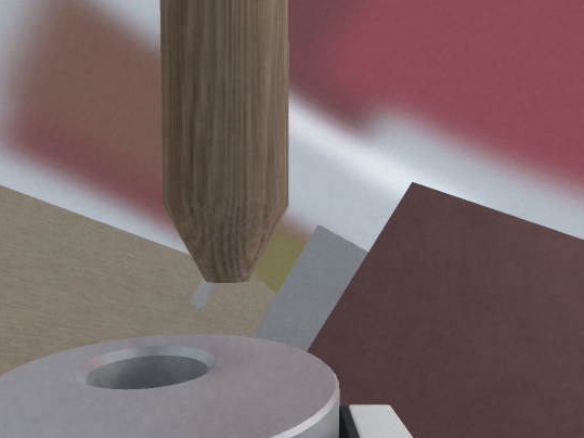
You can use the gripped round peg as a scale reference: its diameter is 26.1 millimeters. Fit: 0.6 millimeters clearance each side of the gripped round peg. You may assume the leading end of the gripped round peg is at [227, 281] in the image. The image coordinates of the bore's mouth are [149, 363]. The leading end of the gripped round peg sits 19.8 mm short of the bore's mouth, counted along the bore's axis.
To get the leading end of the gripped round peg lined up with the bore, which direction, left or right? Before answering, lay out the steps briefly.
Tip at [227, 281], bore at [149, 363]
Gap along the axis ≈ 19.8 mm
Pushed straight in, it lands at [227, 374]
Its miss has a component of 78.1 px right
Scale that way ≈ 4.6 px/mm
Offset = 78.1 / 4.6 = 17.0 mm
=> Left
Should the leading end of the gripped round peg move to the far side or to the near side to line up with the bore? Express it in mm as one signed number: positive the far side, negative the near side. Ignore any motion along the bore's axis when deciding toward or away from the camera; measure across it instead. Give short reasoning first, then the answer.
Tip at [227, 281], bore at [149, 363]
Gap along the axis ≈ 19.8 mm
Pushed straight in, it lands at [227, 374]
Its miss has a component of 14.7 px to the near side
Scale that way ≈ 1.44 px/mm
Offset = 14.7 / 1.44 = 10.2 mm
=> 10.2
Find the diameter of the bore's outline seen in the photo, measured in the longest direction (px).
125 px
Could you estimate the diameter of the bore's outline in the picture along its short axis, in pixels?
36 px
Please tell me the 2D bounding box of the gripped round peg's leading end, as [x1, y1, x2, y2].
[205, 279, 248, 283]
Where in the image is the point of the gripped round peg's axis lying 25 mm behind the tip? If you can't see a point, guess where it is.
[226, 161]
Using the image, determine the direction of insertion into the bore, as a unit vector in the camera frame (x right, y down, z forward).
[0.00, 1.00, 0.04]
